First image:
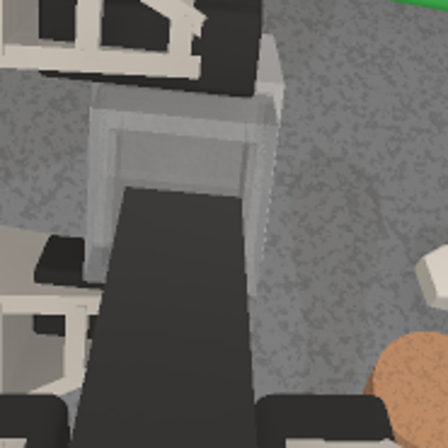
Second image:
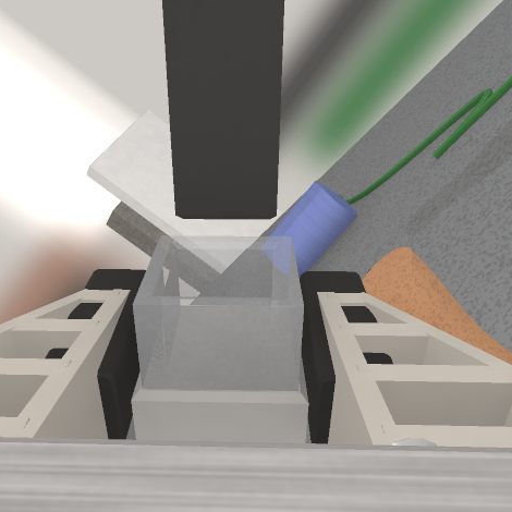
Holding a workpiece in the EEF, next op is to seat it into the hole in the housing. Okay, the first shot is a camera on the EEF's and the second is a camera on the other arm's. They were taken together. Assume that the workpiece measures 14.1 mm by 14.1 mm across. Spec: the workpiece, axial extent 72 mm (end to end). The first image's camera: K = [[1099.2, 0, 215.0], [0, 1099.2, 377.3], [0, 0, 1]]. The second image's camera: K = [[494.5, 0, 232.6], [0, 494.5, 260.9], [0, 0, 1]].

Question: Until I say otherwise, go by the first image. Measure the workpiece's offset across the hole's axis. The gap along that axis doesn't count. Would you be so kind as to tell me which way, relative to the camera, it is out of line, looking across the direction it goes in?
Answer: Away from the camera
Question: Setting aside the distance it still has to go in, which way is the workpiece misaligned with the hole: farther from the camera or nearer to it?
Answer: Farther
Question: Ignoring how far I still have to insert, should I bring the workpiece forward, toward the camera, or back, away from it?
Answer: I should bring it forward.
